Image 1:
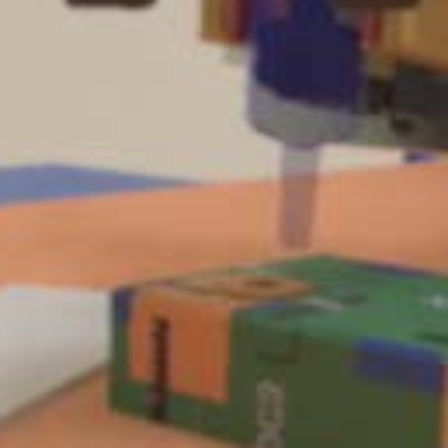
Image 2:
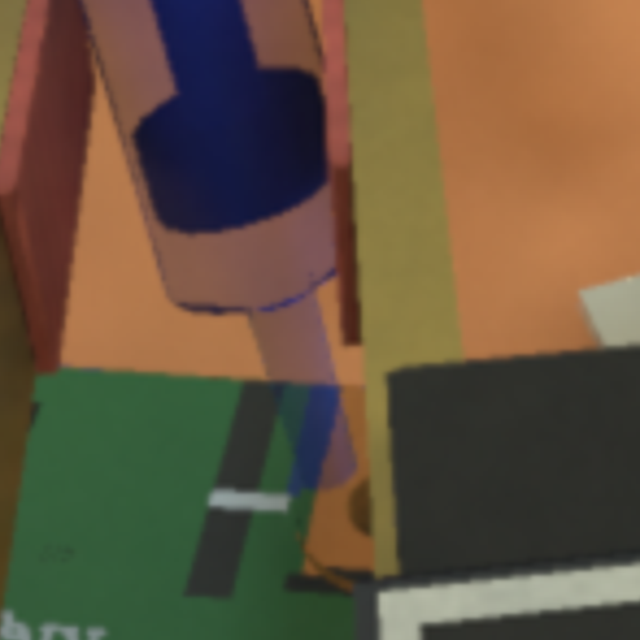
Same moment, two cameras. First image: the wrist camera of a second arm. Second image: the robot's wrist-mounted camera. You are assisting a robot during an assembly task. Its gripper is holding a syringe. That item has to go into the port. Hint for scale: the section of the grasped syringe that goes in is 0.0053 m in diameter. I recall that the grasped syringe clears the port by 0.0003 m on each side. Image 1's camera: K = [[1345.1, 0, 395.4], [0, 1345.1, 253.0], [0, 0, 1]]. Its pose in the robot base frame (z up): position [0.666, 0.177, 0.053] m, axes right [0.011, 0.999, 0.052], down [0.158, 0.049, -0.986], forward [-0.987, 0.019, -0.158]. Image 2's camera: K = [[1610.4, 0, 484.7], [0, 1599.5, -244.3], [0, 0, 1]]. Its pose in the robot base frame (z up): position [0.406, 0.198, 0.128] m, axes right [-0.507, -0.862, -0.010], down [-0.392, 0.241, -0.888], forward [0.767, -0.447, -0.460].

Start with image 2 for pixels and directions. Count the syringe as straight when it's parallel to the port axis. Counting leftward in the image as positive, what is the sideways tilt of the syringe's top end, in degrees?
10°
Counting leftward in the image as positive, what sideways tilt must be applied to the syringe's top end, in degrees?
-10°
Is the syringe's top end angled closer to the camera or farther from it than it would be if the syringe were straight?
It's angled farther from the camera.
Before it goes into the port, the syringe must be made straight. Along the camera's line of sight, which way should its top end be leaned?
Toward the camera
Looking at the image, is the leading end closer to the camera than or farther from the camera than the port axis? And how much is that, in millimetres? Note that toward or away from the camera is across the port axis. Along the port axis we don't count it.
1.3 mm closer
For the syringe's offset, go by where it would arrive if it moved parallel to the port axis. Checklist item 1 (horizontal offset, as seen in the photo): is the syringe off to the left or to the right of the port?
Left
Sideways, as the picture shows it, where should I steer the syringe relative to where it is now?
Further right
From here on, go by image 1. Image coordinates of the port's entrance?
(262, 283)
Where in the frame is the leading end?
(294, 242)
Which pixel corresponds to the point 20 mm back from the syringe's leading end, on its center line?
(304, 108)
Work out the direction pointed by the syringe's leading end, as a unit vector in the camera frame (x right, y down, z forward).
[-0.10, 0.87, 0.48]
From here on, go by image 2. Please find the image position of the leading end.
(329, 472)
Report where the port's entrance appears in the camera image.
(385, 504)
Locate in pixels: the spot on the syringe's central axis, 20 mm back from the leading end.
(262, 234)
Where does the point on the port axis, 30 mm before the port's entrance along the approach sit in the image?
(368, 214)
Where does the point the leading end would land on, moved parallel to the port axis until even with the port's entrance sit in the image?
(333, 525)
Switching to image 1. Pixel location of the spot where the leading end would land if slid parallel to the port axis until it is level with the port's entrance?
(293, 285)
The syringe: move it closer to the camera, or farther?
Farther
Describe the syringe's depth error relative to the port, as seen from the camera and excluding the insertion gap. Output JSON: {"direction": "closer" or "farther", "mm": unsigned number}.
{"direction": "closer", "mm": 0.7}
